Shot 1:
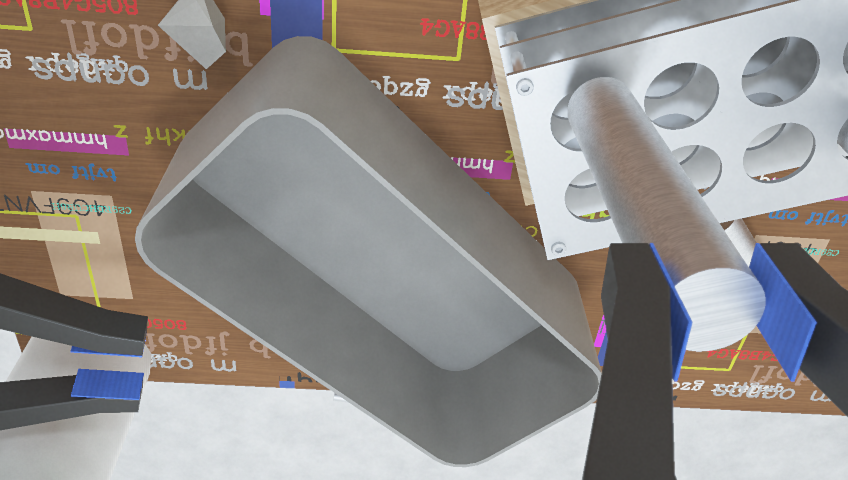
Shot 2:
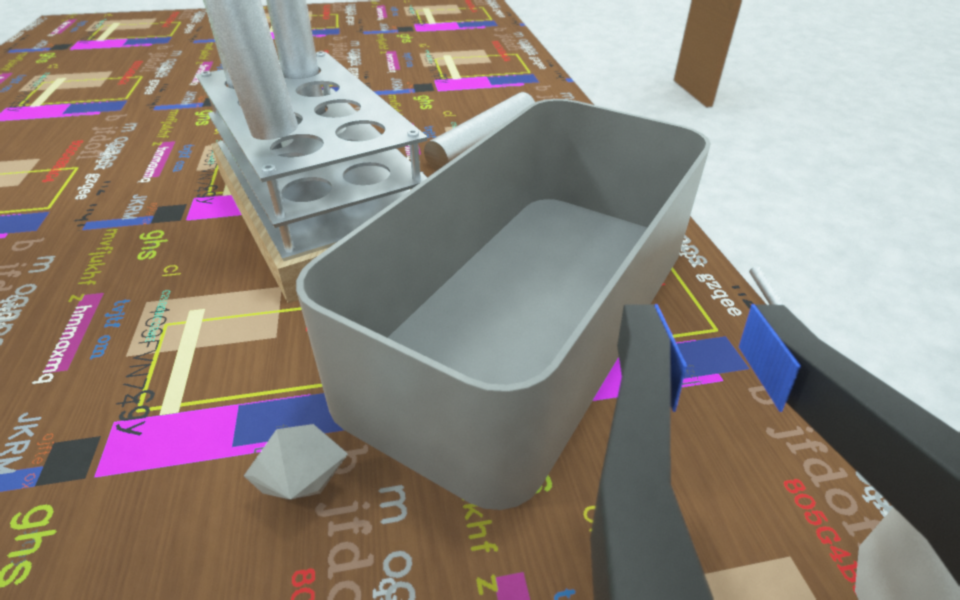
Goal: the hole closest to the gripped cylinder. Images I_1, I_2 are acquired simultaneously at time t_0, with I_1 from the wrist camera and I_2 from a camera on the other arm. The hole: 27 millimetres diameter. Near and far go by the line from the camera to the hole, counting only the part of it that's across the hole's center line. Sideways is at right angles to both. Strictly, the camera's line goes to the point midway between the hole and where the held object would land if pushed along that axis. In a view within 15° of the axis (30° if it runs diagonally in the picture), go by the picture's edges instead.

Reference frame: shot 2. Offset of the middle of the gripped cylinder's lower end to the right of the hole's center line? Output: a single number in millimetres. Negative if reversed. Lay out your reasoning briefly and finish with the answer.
Leading end at [274, 129], hole at [297, 145]
Gap along the axis ≈ 8.9 mm
Pushed straight in, it lands at [278, 145]
Its miss has a component of 18.4 px to the left
Scale that way ≈ 2.01 px/mm
Offset = 18.4 / 2.01 = 9.2 mm
Answer: -9.2
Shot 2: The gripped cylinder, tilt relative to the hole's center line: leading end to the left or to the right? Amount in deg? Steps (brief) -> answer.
Leading end at [274, 129]
50 mm back along its center line: [239, 24]
If it were straight, that would be at [248, 23]
The difference has a component of 8.6 px to the left
At about 2.35 px/mm, that's 8.6 / 2.35 = 3.7 mm
Its back end leans asin(3.7 / 50) = 4° that way, so its leading end points to the right
Answer: 4 degrees right
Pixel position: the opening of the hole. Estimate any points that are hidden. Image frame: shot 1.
[586, 120]
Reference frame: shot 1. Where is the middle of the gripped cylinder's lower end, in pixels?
[600, 108]
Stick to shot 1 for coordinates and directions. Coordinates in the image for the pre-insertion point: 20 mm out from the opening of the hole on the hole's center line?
[597, 147]
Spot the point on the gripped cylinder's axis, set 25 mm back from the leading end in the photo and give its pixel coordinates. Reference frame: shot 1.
[616, 138]
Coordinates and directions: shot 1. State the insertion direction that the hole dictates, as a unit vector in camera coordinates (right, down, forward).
[0.00, -0.60, 0.80]
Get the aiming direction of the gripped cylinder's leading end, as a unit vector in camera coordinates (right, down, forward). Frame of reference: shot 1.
[0.00, -0.54, 0.84]
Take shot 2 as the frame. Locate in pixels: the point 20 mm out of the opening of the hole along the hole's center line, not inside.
[288, 107]
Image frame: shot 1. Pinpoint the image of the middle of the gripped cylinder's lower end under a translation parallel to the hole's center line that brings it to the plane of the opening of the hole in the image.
[595, 97]
